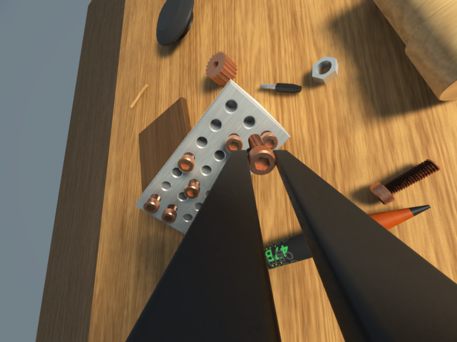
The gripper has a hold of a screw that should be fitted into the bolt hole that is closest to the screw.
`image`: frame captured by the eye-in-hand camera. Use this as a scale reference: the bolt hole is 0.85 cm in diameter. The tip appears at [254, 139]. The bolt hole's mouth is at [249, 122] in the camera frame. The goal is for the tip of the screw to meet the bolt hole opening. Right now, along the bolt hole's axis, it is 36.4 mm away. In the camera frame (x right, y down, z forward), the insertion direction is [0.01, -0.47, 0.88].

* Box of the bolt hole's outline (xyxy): [243, 116, 255, 127]
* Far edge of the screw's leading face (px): [256, 145]
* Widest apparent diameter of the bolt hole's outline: 12 px
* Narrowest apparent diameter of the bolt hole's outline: 11 px
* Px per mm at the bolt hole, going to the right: 1.4
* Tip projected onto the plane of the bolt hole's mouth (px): [249, 123]
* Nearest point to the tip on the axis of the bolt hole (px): [254, 138]
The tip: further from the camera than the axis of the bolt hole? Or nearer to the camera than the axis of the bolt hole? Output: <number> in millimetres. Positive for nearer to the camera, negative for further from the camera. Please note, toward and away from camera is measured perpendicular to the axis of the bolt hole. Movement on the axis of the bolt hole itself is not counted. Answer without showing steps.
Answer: -0.8
